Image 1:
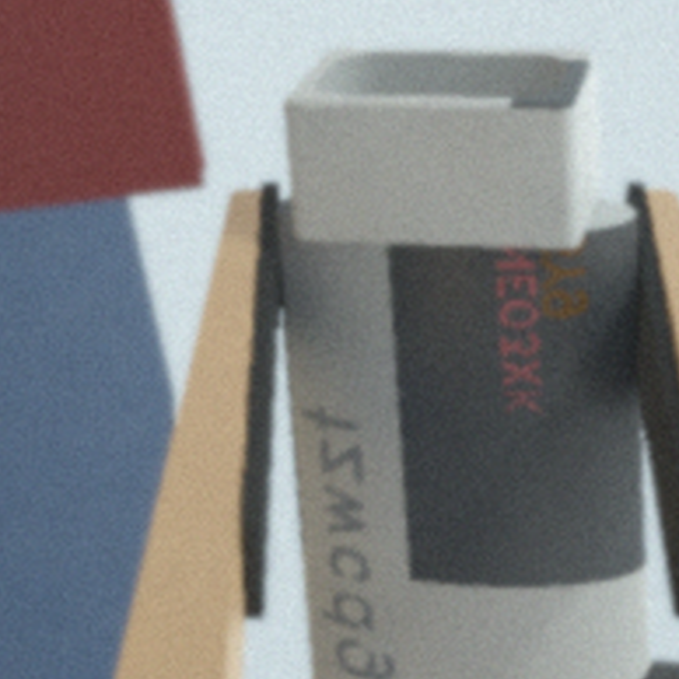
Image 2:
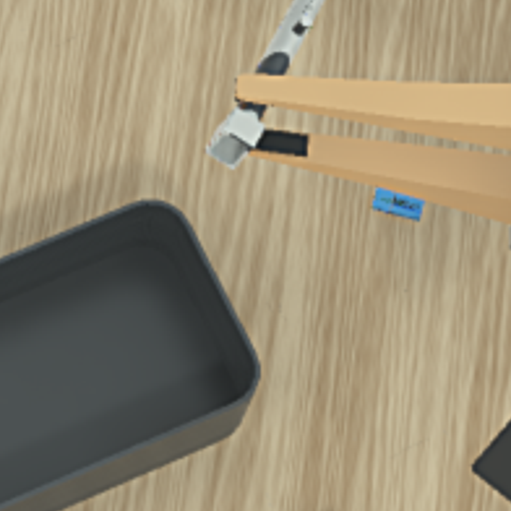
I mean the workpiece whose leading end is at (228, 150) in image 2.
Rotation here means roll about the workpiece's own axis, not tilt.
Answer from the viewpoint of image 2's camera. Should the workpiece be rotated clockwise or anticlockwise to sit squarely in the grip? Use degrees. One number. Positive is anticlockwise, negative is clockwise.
14
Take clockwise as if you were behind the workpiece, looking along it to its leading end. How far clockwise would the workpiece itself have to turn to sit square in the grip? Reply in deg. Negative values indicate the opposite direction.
14
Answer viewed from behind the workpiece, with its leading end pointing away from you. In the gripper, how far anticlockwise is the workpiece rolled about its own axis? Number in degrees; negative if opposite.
14
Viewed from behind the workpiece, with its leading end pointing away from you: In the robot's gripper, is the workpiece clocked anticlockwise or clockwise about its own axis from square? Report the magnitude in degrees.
Anticlockwise, 14°
